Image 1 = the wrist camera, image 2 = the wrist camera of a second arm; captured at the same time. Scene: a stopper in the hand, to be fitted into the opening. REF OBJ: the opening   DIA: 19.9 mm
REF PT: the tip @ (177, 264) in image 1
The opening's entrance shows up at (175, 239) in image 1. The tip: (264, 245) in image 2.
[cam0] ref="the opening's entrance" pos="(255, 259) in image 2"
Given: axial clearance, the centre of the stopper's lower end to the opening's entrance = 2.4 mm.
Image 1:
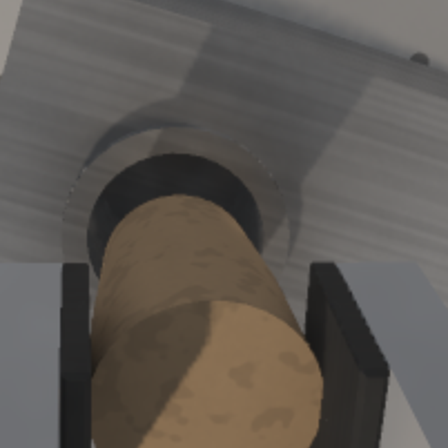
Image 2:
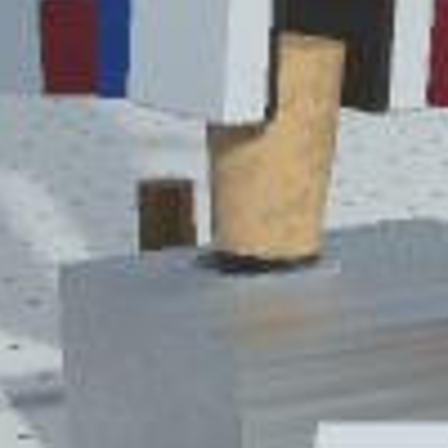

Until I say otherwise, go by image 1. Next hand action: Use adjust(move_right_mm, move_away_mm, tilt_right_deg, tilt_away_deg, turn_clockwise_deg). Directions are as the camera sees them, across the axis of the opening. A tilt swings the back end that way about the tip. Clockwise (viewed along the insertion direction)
adjust(0.0, -2.1, -3, -5, 0)
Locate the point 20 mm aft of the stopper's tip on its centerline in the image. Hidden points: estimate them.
(194, 348)
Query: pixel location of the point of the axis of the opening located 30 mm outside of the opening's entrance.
(182, 344)
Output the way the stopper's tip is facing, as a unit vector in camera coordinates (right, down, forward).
[0.00, -0.36, 0.93]
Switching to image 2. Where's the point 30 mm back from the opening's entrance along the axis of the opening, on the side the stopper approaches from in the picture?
(247, 63)
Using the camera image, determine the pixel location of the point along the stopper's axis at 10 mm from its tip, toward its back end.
(268, 181)
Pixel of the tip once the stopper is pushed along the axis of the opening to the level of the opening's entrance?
(265, 261)
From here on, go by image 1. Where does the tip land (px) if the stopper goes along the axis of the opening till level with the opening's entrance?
(176, 257)
